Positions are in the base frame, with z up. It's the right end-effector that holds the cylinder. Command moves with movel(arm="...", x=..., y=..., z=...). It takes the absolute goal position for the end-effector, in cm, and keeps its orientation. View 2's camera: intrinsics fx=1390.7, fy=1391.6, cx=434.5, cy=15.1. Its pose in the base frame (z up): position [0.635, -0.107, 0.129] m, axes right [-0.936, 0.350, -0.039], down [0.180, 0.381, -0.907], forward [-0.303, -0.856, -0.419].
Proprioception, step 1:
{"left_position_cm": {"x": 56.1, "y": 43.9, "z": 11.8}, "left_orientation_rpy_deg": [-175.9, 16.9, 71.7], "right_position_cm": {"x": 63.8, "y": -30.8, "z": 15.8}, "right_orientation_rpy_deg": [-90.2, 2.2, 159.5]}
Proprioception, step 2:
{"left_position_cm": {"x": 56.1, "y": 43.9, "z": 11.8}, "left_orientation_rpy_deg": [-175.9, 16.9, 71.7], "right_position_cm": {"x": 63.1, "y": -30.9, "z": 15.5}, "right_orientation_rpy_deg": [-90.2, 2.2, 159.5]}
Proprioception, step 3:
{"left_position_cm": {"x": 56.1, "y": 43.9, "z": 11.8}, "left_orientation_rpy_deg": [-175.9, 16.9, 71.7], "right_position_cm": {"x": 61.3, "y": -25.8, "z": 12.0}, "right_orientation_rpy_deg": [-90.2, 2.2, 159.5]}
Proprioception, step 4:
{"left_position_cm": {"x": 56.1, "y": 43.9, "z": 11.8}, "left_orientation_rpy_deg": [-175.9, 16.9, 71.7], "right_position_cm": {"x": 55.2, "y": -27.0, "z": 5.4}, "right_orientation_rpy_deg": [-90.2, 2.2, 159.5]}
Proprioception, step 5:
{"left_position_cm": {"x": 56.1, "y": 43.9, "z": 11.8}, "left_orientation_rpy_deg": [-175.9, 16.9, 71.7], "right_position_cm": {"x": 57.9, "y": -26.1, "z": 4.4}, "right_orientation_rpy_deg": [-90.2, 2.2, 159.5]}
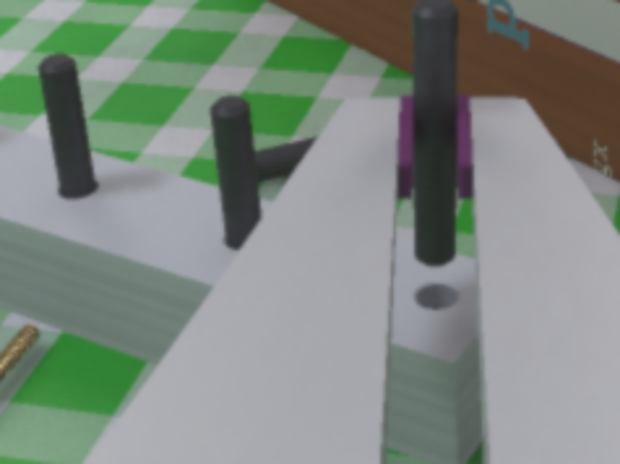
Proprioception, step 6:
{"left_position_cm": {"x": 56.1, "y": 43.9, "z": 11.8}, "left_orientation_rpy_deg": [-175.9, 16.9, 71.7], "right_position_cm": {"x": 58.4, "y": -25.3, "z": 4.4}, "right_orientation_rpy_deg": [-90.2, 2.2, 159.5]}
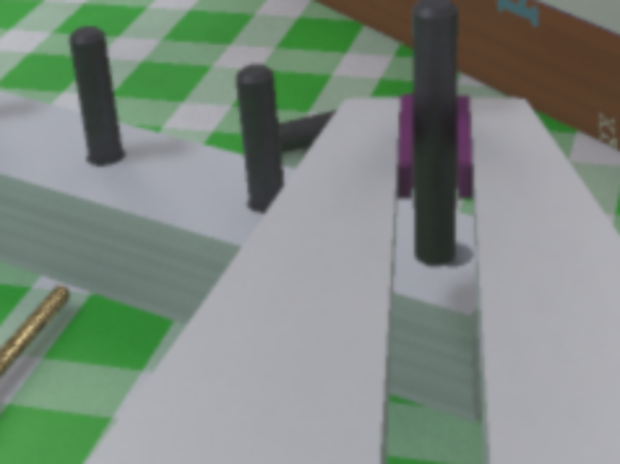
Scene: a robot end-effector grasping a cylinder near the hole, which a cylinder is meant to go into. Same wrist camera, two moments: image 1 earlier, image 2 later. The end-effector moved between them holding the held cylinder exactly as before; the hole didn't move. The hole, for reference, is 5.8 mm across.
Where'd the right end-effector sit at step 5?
{"x": 57.9, "y": -26.1, "z": 4.4}
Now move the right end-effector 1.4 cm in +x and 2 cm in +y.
movel(arm="right", x=59.8, y=-23.3, z=4.4)
